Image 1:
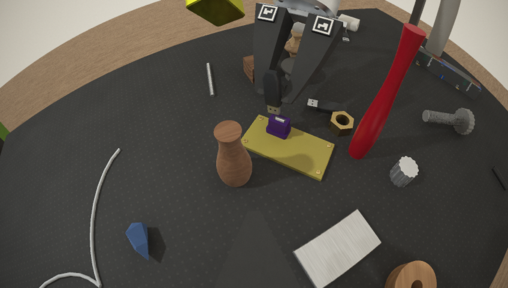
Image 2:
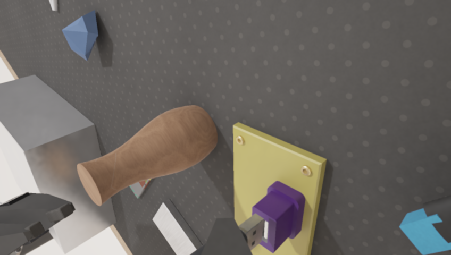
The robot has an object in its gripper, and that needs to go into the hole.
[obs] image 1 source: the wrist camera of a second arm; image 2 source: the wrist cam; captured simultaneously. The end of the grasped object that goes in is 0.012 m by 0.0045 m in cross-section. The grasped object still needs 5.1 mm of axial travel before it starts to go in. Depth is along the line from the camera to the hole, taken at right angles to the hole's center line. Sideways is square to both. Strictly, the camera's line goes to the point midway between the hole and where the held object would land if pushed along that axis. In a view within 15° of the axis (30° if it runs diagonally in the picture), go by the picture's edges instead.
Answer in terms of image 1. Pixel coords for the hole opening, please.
(279, 119)
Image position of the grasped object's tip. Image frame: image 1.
(274, 112)
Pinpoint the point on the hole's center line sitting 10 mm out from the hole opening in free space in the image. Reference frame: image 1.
(280, 112)
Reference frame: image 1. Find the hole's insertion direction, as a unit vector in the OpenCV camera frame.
[0.02, 0.59, 0.81]
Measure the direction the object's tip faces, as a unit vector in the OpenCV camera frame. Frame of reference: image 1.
[0.11, 0.61, 0.78]
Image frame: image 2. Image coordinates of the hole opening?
(263, 230)
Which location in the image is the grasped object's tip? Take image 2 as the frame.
(258, 227)
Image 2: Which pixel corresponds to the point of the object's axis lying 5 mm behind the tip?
(250, 233)
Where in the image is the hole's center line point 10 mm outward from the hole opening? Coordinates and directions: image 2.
(247, 244)
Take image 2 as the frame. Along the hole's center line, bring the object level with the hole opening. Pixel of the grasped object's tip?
(266, 220)
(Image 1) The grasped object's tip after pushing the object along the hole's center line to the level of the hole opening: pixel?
(273, 115)
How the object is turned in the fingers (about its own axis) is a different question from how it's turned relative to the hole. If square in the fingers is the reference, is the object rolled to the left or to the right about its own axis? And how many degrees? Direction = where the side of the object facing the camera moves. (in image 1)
0°
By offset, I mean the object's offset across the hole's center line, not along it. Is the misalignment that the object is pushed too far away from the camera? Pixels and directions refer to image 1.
Yes
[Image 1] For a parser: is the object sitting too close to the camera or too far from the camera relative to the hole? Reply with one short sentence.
It is too far from the camera.
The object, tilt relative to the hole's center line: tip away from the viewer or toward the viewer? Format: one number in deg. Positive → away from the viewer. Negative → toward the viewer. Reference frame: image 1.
-2
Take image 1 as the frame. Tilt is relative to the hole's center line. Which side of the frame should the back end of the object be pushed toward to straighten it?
Right
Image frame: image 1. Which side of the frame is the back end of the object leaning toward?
Left
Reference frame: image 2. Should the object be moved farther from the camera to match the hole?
Yes
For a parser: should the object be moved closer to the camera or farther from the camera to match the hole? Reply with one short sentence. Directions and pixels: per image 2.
It should be moved farther from the camera.
